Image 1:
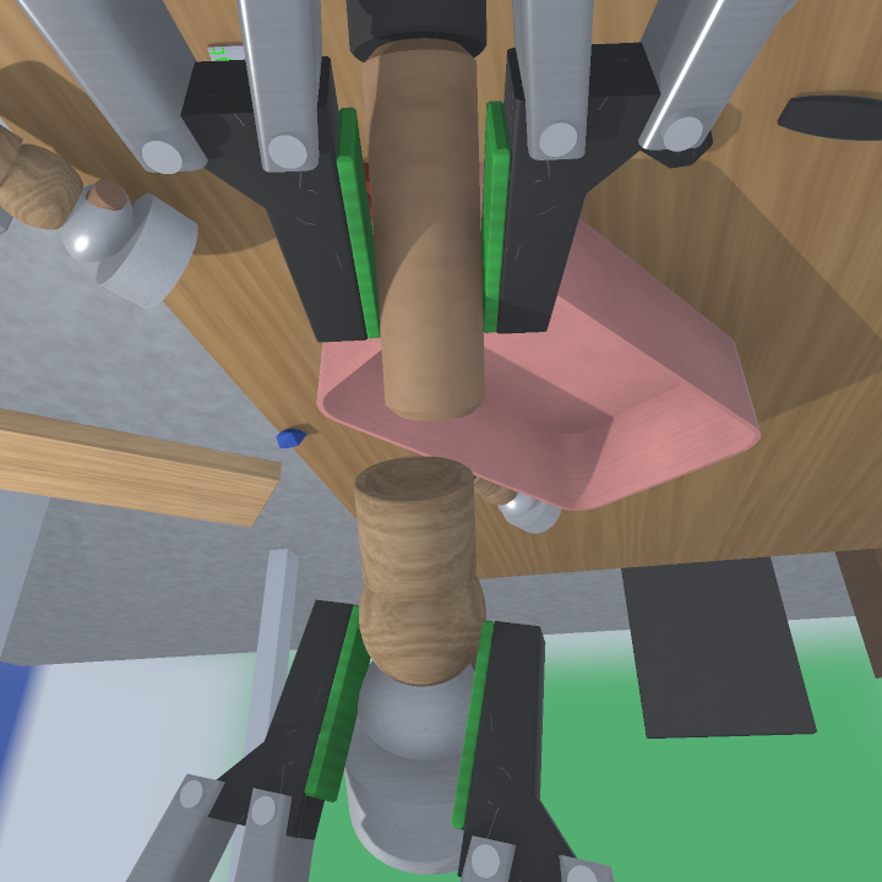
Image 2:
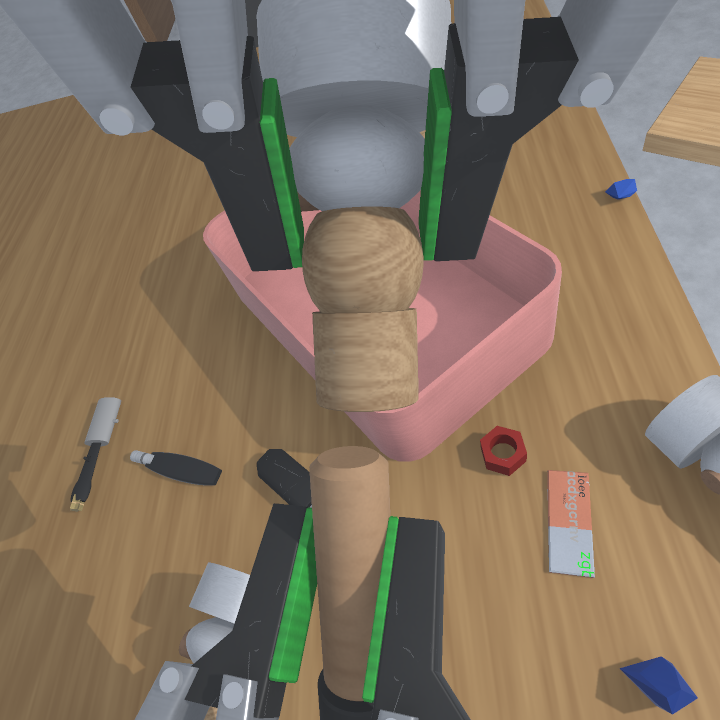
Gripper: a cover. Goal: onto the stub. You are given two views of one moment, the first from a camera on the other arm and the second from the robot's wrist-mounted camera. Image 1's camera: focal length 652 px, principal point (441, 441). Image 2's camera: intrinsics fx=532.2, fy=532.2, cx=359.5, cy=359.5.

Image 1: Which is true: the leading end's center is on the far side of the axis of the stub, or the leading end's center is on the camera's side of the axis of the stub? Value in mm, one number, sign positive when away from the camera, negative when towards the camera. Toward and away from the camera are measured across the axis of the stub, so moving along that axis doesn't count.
1.5
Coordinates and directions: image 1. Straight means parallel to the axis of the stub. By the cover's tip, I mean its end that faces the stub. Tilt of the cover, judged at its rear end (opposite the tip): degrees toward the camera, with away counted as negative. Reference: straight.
-2.8°
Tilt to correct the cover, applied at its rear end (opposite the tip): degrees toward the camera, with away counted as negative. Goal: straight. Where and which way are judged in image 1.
2.8°
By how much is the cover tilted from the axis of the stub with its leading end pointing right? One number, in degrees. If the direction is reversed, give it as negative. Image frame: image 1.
-0.3
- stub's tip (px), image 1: (435, 410)
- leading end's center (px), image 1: (413, 476)
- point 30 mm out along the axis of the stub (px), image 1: (442, 561)
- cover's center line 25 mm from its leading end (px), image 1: (421, 592)
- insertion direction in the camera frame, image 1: [-0.04, -0.96, -0.28]
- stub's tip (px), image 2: (348, 456)
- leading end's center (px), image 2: (367, 400)
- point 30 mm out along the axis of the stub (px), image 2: (341, 324)
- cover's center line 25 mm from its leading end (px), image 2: (363, 286)
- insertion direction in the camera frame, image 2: [0.05, 0.98, 0.18]
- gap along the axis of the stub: 12.9 mm
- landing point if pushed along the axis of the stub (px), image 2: (370, 455)
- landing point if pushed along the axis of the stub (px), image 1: (409, 410)
